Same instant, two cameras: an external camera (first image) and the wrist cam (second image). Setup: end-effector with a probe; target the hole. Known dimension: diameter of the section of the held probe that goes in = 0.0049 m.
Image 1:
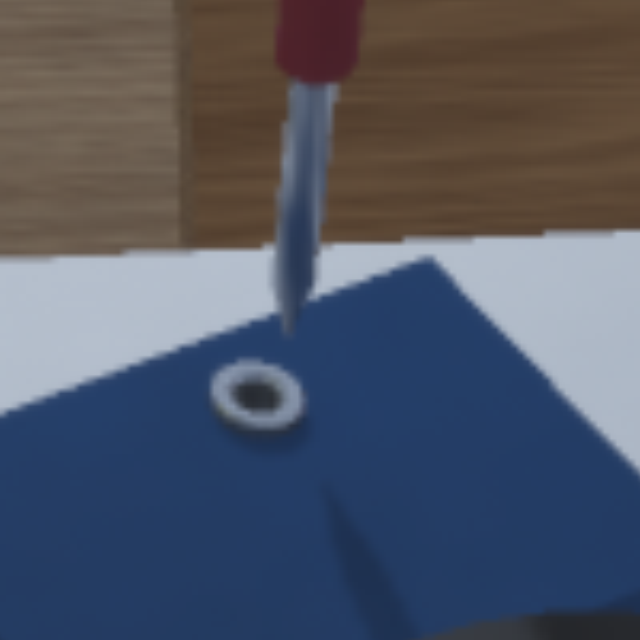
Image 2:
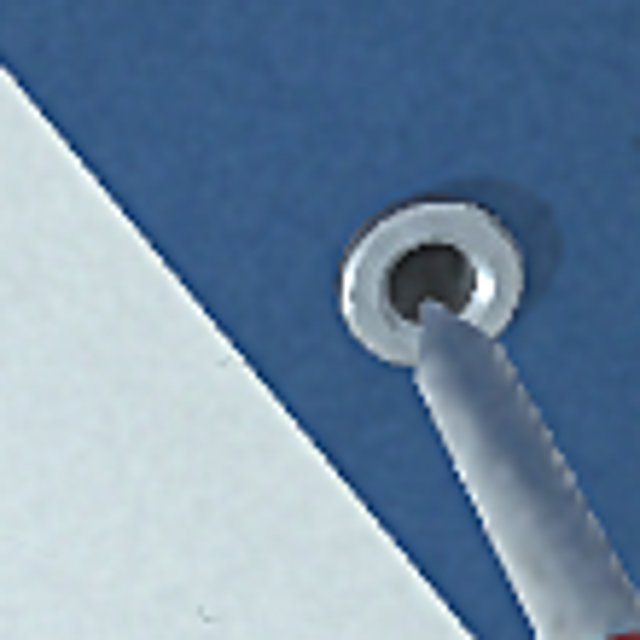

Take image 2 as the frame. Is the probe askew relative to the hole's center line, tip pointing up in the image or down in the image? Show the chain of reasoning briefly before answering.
Tip at (428, 304)
30 mm back along its center line: (582, 606)
If it were straight, that would be at (593, 559)
The difference has a component of 48.8 px down in the image
At about 18.78 px/mm, that's 48.8 / 18.78 = 2.6 mm
Its tail end leans asin(2.6 / 30) = 5° that way, so its tip points up in the image
=> up
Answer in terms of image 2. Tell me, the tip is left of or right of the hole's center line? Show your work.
Tip at (428, 304), hole at (434, 289)
Gap along the axis ≈ 7.1 mm
Pushed straight in, it lands at (398, 257)
Its miss has a component of 40.6 px left
Scale that way ≈ 16.73 px/mm
Offset = 40.6 / 16.73 = 2.4 mm
=> left
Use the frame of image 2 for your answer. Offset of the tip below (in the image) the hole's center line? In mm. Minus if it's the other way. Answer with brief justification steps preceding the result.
Tip at (428, 304), hole at (434, 289)
Gap along the axis ≈ 7.1 mm
Pushed straight in, it lands at (398, 257)
Its miss has a component of 31.3 px up in the image
Scale that way ≈ 15.44 px/mm
Offset = 31.3 / 15.44 = 2.0 mm
=> -2.0
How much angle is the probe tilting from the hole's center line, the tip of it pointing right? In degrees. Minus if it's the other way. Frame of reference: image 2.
0
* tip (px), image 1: (287, 333)
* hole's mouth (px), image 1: (258, 392)
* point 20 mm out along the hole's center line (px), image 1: (287, 255)
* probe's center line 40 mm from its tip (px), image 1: (317, 42)
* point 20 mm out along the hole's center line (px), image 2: (532, 437)
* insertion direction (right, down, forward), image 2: [0.03, -0.40, 0.92]
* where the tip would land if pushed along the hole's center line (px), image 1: (277, 381)
